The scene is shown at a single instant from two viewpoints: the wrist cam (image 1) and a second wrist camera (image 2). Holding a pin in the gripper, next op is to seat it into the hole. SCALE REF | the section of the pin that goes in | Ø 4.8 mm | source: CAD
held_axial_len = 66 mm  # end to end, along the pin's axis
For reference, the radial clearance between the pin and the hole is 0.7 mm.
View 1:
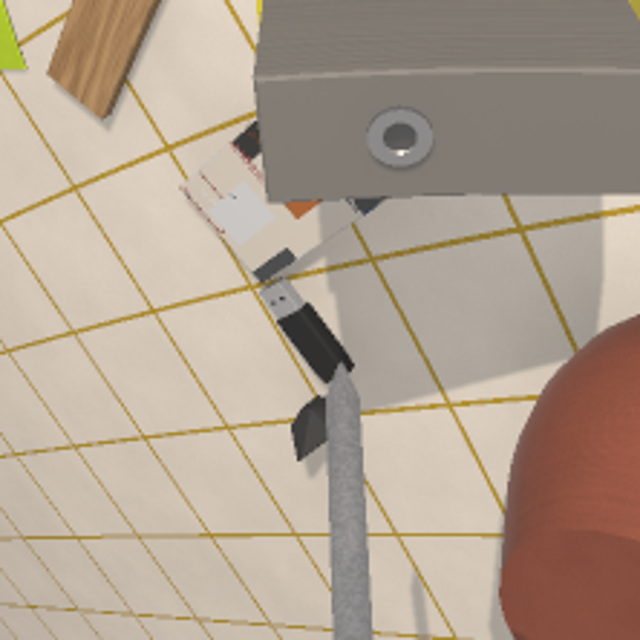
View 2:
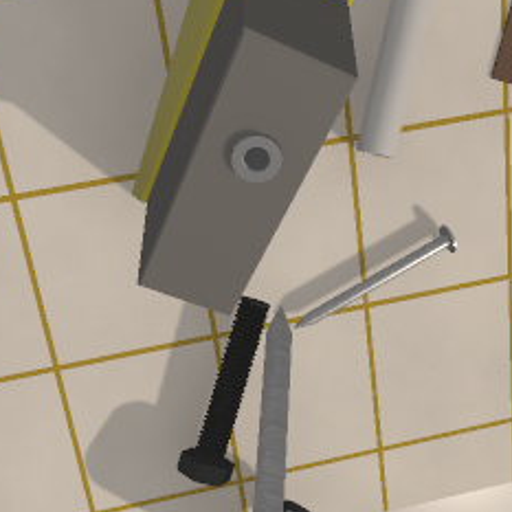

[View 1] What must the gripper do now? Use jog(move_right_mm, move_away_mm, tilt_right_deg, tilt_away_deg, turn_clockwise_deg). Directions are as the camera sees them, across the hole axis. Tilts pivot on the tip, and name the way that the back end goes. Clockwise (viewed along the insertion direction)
jog(11.3, -0.1, -1, -3, 0)
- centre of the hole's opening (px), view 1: (400, 138)
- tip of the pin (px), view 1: (341, 364)
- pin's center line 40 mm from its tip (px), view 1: (350, 587)
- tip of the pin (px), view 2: (280, 308)
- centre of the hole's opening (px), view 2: (256, 160)
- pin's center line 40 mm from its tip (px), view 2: (270, 472)
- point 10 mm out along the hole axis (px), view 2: (256, 184)
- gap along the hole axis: 66.1 mm
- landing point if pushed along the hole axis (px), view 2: (276, 119)
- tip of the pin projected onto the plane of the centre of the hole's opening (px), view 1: (339, 141)
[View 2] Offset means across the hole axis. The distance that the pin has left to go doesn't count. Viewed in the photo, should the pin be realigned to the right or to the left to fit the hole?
Left
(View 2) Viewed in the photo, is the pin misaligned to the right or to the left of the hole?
Right
